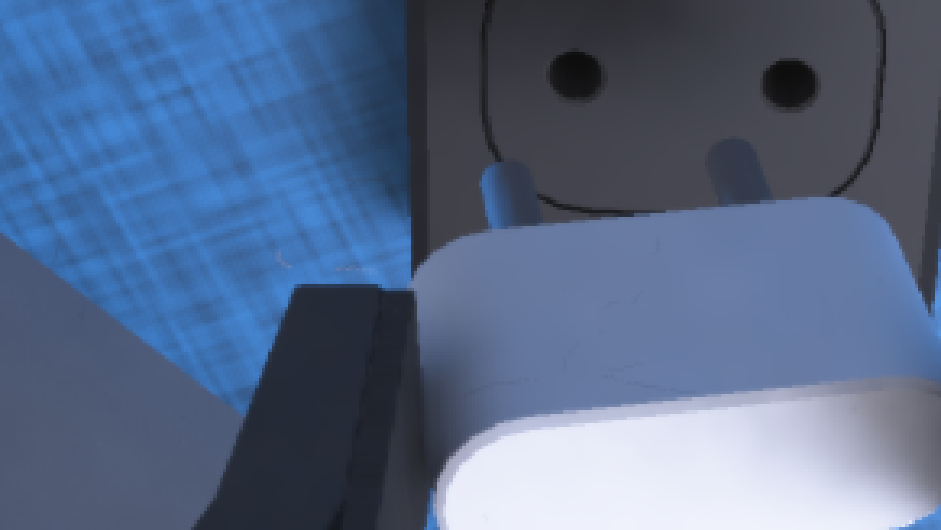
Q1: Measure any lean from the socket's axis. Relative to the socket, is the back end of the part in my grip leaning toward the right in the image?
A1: Yes
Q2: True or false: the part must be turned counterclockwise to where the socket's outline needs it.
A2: False
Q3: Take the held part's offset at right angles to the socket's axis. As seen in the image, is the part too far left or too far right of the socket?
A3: Too far left
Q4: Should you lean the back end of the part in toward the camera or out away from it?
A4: toward
